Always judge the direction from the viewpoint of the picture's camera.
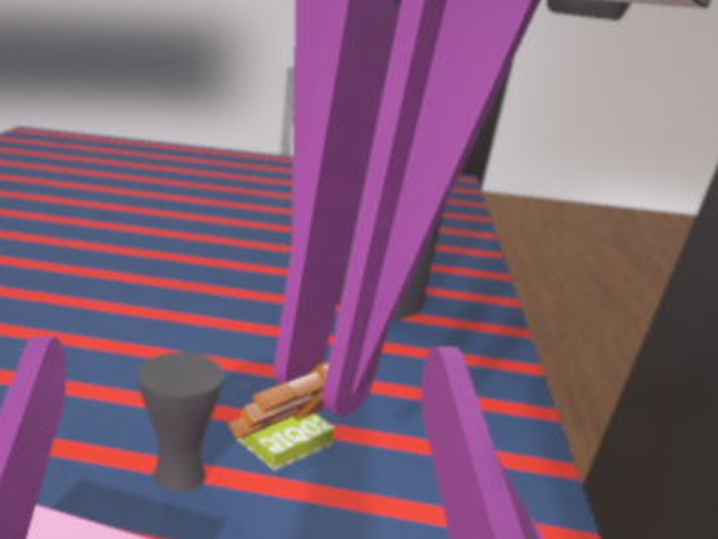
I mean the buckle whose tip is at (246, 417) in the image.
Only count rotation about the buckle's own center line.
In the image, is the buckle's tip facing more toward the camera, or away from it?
Toward
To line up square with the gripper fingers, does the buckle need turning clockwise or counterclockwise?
Counterclockwise
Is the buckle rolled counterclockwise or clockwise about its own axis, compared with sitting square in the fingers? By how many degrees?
Clockwise, 30.1°
